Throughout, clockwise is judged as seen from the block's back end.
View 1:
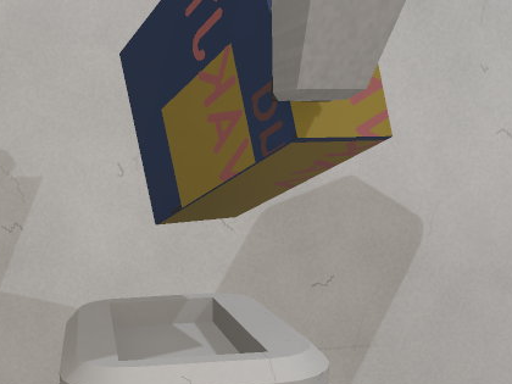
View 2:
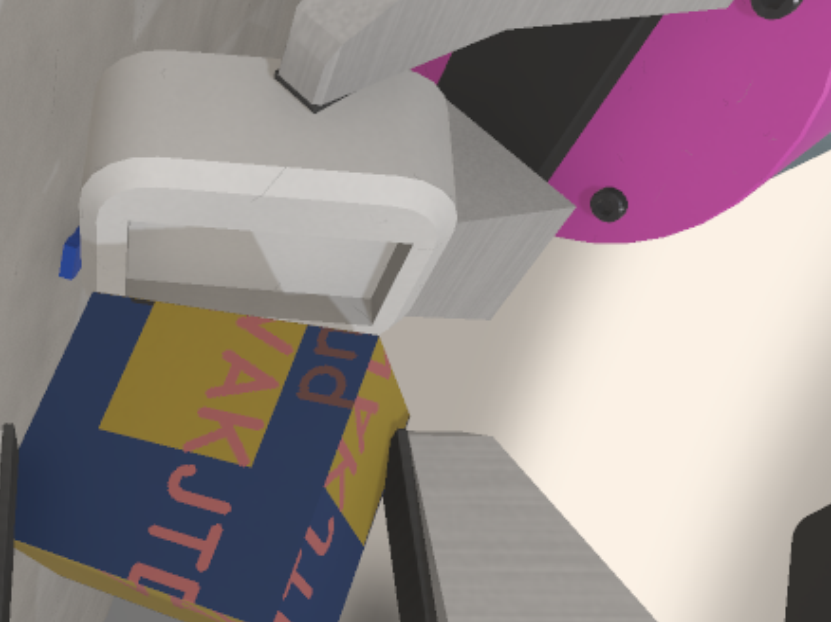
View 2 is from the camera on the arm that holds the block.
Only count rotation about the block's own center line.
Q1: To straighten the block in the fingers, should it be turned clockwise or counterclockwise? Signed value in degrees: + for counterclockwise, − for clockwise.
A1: -28
